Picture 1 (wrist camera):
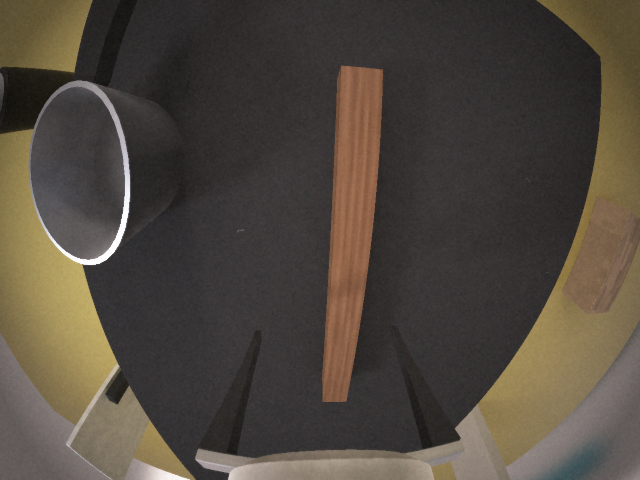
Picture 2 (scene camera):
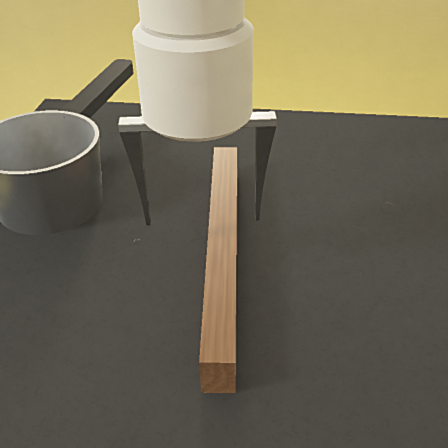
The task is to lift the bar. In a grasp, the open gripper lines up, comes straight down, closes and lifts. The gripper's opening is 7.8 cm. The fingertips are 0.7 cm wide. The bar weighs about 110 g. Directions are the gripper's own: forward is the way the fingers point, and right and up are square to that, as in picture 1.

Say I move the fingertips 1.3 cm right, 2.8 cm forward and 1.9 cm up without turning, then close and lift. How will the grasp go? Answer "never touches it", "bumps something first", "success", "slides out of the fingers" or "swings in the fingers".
success

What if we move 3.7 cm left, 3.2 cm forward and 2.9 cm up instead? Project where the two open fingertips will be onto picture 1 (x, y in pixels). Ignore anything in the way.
[213, 267] and [327, 264]

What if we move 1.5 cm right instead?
[286, 334] and [414, 327]

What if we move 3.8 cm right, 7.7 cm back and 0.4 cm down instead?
[327, 462] and [498, 428]

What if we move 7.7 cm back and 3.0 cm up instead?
[206, 417] and [450, 409]
